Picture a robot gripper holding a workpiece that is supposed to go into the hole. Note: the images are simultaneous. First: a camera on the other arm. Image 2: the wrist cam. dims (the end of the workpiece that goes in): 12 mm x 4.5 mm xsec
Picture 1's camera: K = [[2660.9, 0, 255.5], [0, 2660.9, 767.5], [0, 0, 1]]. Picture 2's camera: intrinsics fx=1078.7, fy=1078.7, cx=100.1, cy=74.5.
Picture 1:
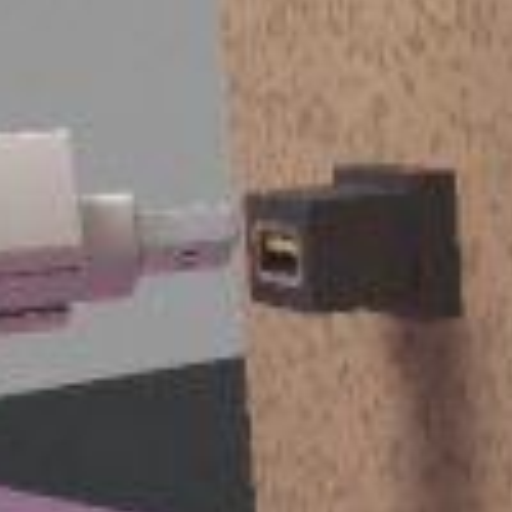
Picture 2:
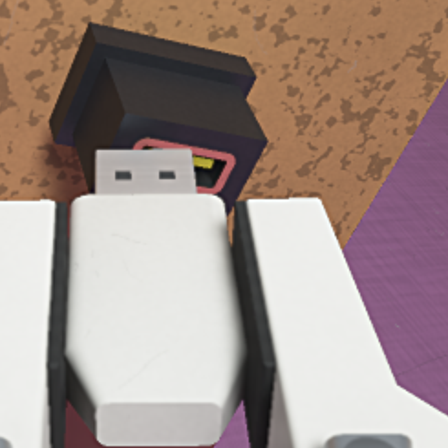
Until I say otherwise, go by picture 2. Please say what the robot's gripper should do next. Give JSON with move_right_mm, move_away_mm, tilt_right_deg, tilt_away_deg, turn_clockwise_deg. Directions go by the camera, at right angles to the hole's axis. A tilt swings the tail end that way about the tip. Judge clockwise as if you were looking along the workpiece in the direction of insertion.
{"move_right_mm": 4.1, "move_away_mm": 5.8, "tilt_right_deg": 10, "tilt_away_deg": 7, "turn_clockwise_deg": 21}
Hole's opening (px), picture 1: [277, 253]
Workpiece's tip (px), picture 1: [230, 236]
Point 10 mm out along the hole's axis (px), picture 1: [199, 261]
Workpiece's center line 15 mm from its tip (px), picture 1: [108, 248]
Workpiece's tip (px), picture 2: [143, 163]
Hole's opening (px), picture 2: [179, 167]
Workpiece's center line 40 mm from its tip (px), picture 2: [157, 409]
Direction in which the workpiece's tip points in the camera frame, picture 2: [0.00, -0.51, 0.86]
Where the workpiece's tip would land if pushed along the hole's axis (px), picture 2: [137, 147]
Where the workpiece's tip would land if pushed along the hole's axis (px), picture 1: [255, 233]

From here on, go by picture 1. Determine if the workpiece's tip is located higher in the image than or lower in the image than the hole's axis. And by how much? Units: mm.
Higher, 2.6 mm

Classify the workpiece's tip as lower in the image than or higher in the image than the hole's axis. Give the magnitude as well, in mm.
Higher, 2.6 mm

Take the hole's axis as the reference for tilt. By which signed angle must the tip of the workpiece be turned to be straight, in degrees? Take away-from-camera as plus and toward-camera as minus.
+12°

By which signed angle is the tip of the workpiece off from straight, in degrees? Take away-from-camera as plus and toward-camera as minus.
-12°
